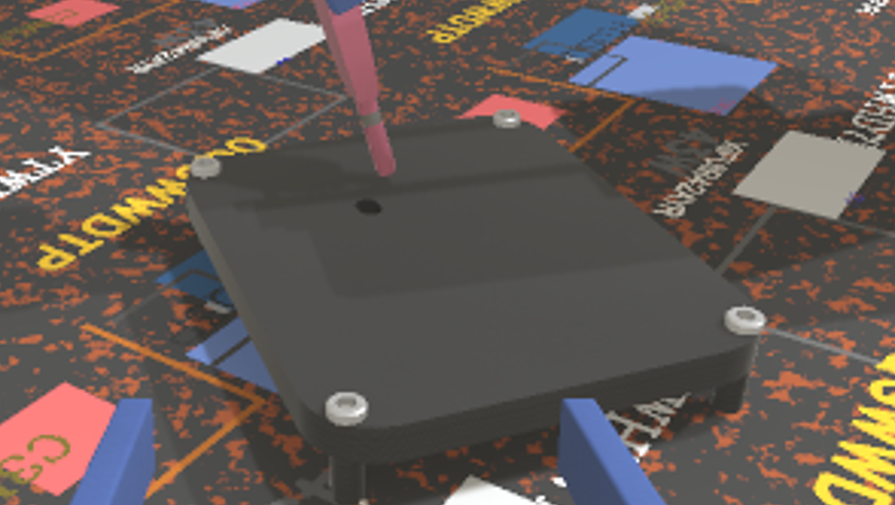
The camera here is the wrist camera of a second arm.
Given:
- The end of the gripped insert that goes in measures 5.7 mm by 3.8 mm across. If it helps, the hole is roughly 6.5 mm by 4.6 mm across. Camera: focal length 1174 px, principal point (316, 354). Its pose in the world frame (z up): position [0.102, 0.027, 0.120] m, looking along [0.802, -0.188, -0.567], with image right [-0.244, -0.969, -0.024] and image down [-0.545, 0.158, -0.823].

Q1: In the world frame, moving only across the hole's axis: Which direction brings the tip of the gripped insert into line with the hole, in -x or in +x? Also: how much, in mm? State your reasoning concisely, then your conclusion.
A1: Move right ≈ -3.6 mm, along [-0.29, -0.96, 0.00]
Move away from the camera ≈ -11.2 mm, along [0.96, -0.29, 0.00]
x: -3.6 × -0.29 + -11.2 × 0.96 = -9.7 mm
So: -x, 9.7 mm
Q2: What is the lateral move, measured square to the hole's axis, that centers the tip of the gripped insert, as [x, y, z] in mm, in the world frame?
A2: [-9.7, 6.7, 0.0]
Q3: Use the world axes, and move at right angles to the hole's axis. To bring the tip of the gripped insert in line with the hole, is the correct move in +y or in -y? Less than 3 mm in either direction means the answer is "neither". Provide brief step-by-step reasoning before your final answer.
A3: Move right ≈ -3.6 mm, along [-0.29, -0.96, 0.00]
Move away from the camera ≈ -11.2 mm, along [0.96, -0.29, 0.00]
y: -3.6 × -0.96 + -11.2 × -0.29 = 6.7 mm
So: +y
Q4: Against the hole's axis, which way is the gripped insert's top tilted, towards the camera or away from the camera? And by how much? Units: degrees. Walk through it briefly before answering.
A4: If it were straight, the gripped insert would be seen about 64° from end-on
It's seen about 75° from end-on
Its top leans 75 - 64 = 11° away from the camera, so its lower end points towards the camera
So: away, 11°
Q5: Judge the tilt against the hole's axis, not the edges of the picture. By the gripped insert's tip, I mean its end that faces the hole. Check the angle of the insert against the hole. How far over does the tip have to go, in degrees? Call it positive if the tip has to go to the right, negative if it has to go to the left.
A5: -17°
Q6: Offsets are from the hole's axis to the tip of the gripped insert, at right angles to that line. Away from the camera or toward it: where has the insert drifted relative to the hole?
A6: Away from it
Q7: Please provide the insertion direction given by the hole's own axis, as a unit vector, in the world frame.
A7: [0.00, 0.00, -1.00]
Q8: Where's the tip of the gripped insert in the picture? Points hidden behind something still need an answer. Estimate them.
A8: (387, 172)
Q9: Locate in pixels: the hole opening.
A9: (368, 206)
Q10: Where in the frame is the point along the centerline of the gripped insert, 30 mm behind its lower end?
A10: (342, 24)
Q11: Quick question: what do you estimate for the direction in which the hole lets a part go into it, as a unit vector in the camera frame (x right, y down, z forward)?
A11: [0.02, 0.82, 0.57]
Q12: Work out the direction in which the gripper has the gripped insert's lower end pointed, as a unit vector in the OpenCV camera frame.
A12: [0.30, 0.87, 0.38]
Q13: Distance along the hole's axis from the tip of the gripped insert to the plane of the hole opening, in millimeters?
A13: 1.8 mm
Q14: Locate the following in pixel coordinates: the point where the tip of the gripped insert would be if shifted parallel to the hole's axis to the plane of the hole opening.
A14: (387, 180)
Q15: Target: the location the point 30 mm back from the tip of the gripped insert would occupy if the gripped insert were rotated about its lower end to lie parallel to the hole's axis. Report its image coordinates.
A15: (388, 23)
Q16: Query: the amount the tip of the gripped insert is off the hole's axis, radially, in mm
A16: 11.8 mm
